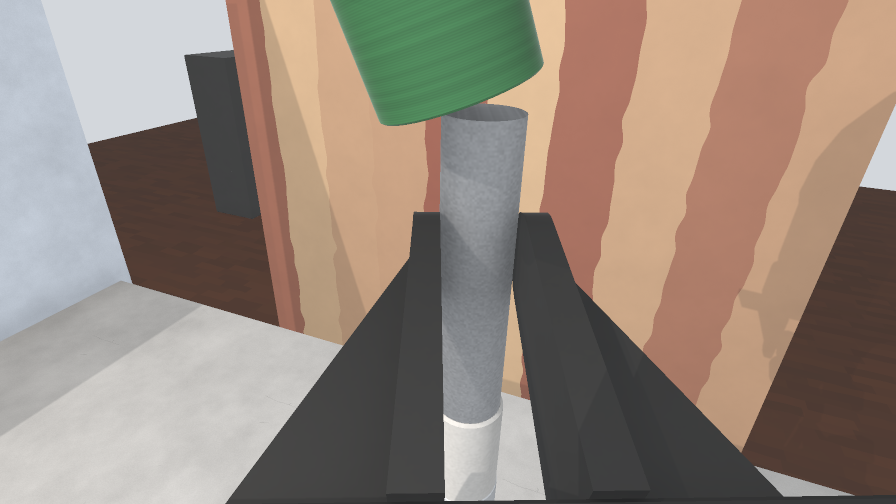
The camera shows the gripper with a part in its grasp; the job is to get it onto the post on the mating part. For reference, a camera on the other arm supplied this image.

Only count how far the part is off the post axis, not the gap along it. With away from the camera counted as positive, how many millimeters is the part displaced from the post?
-8 mm
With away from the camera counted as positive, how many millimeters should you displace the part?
8 mm
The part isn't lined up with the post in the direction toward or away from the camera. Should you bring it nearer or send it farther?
Farther
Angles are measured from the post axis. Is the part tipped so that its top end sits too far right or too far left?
left
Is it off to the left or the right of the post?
left
